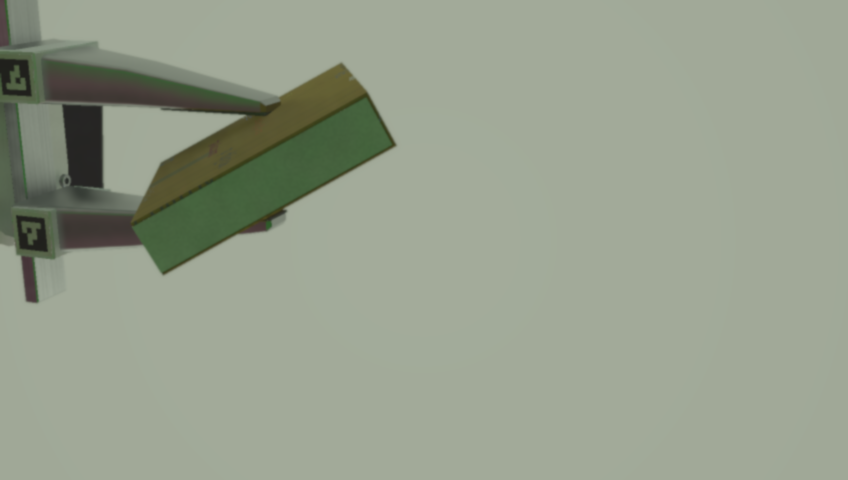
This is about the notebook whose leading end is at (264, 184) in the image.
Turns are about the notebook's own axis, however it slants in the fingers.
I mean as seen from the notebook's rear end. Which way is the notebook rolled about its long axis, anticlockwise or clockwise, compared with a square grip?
clockwise

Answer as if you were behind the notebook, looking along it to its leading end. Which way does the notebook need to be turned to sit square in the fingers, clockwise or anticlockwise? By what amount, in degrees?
27.1° anticlockwise

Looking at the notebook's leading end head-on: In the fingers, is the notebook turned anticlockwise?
yes
